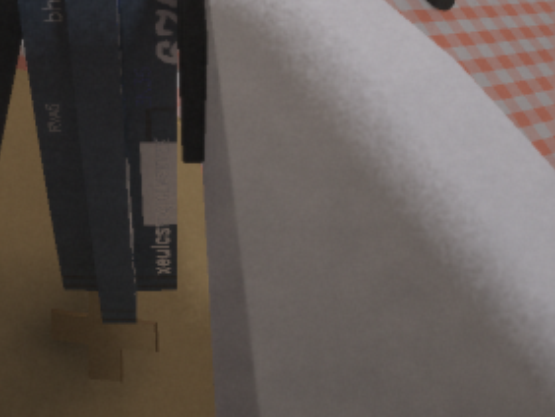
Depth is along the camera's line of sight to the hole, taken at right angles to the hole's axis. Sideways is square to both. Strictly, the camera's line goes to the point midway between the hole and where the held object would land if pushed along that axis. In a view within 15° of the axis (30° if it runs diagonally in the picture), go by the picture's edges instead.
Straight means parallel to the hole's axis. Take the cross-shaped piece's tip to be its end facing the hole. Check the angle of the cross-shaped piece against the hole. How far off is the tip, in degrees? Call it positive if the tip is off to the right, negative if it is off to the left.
+20.2°
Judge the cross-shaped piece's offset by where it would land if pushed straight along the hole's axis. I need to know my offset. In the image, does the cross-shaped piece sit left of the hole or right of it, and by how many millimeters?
Left of it, 3.2 mm
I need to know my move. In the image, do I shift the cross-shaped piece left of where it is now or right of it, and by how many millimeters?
Right of it, 3.2 mm
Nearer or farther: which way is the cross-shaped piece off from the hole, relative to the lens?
Farther
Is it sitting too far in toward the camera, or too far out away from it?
Too far out away from it
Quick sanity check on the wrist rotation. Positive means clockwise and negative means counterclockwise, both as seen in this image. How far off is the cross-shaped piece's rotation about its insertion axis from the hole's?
2.6°
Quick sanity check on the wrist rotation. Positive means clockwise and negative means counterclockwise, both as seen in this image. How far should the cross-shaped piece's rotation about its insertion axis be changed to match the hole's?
-2.6°
